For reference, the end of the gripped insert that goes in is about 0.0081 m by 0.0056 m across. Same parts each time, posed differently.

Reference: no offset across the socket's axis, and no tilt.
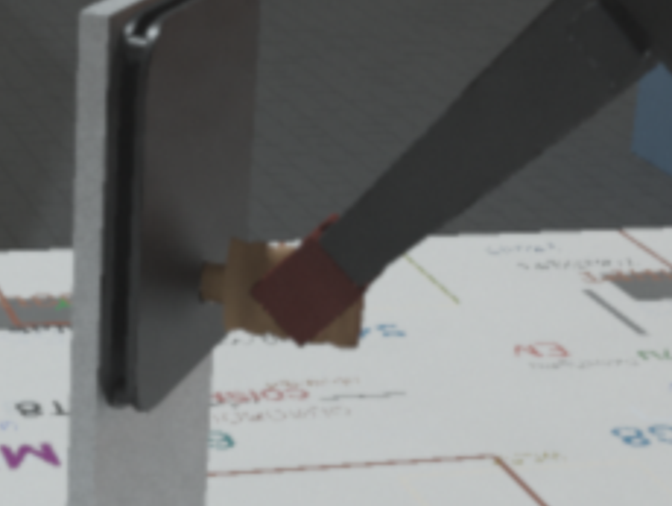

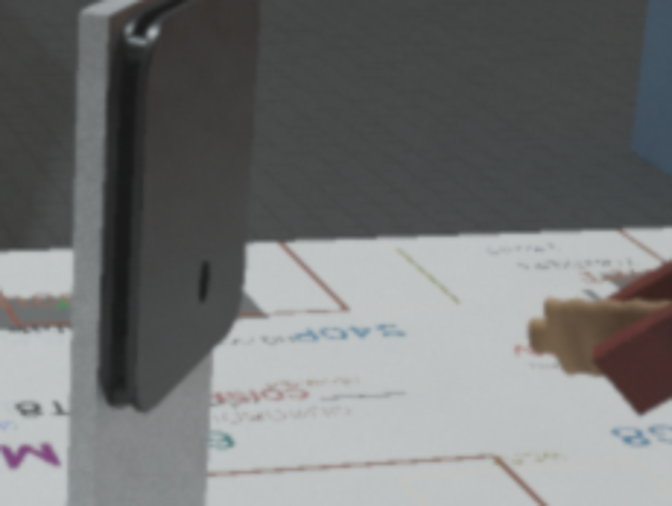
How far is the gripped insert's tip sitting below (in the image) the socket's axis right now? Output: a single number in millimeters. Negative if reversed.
1.0
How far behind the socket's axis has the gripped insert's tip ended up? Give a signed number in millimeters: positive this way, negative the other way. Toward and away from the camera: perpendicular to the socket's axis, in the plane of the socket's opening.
1.5
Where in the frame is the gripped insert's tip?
(534, 335)
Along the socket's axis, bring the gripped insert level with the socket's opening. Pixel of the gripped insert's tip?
(205, 286)

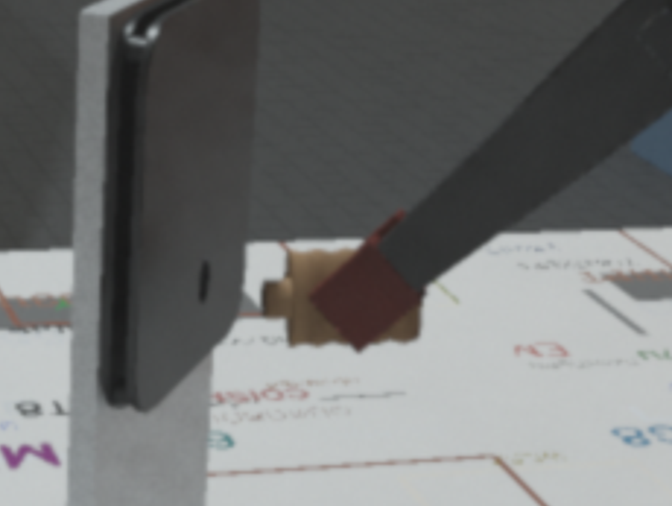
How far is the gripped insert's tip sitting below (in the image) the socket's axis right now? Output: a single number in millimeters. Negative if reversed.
1.9
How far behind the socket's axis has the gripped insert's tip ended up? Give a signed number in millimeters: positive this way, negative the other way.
0.5
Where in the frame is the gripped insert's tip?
(263, 299)
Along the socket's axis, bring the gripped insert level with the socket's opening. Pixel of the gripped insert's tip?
(203, 290)

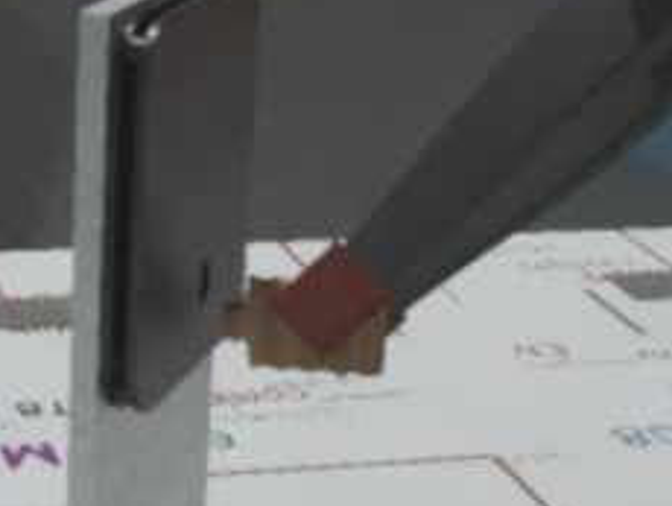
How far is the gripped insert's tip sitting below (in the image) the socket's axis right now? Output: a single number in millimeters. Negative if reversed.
7.0
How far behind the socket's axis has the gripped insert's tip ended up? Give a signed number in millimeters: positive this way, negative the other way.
4.1
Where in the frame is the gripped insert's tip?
(226, 320)
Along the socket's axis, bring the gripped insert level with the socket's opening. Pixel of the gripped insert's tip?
(205, 316)

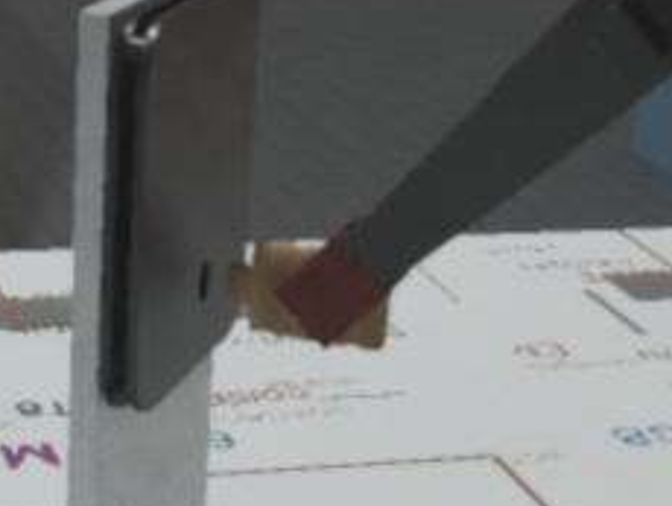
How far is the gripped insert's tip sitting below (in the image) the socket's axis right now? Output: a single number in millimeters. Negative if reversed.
-0.7
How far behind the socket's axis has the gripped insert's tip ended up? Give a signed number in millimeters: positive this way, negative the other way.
-1.2
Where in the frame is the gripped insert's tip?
(229, 281)
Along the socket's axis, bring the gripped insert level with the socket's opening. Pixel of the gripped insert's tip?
(203, 277)

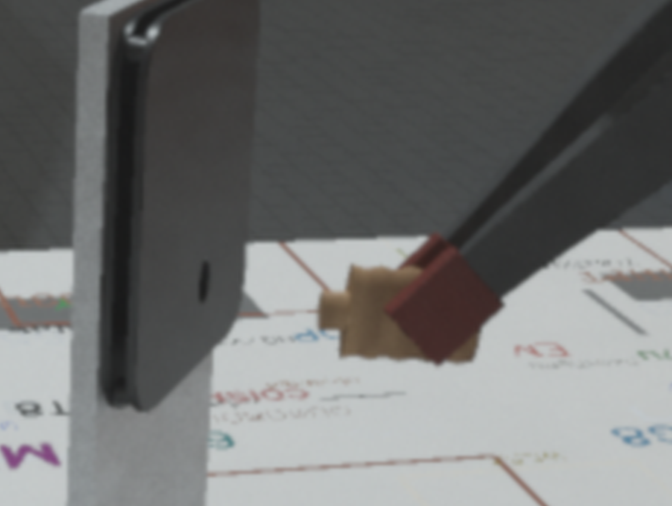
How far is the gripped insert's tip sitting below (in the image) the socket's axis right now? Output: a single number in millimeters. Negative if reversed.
2.3
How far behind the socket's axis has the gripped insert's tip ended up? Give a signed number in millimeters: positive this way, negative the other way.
-3.3
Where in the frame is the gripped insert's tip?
(320, 310)
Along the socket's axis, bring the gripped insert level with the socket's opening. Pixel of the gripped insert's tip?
(197, 291)

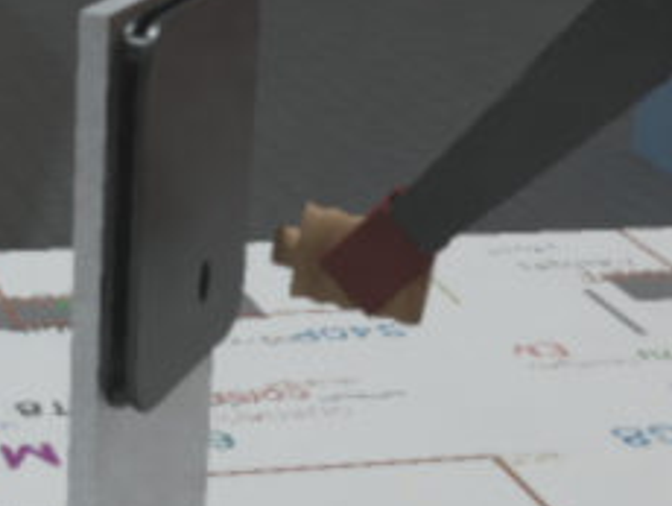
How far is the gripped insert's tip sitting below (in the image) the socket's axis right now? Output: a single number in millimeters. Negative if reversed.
-9.2
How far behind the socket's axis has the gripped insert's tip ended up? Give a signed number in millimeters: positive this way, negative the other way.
9.0
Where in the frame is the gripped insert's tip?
(275, 244)
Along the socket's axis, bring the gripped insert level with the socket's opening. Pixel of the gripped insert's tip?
(223, 237)

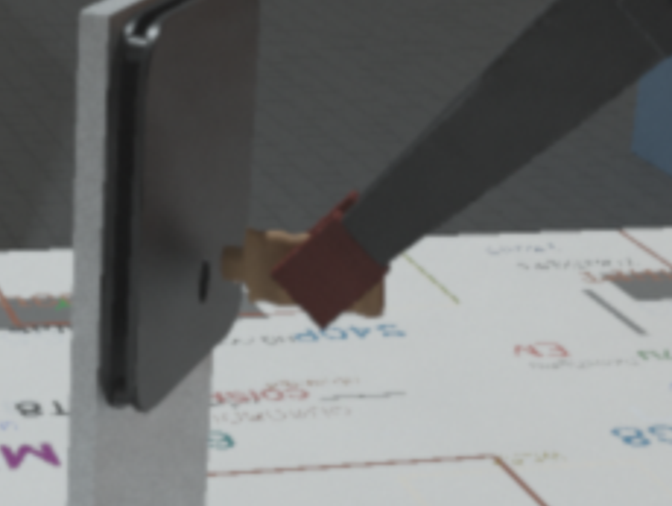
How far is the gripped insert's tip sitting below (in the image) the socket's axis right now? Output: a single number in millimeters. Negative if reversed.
-4.2
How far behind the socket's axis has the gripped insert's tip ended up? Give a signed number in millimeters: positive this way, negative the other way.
1.2
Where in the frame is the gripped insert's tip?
(224, 262)
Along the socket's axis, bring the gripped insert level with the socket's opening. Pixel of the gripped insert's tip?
(209, 260)
